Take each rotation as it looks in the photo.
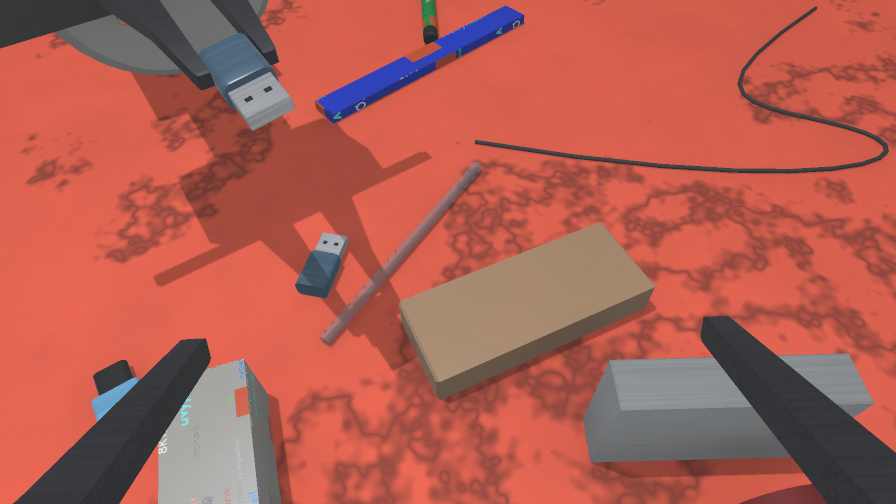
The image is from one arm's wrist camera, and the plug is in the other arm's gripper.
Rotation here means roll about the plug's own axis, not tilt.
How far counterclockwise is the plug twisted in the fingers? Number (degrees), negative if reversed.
7
